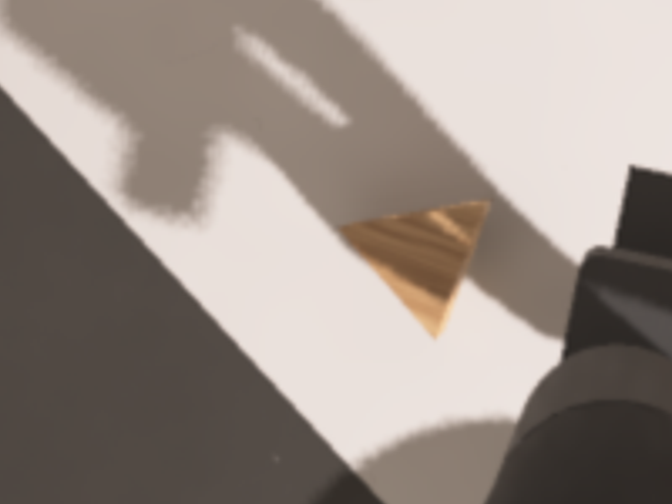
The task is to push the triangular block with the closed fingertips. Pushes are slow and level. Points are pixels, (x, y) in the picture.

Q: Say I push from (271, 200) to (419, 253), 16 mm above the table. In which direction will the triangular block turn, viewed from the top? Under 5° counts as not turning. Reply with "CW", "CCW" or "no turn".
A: no turn
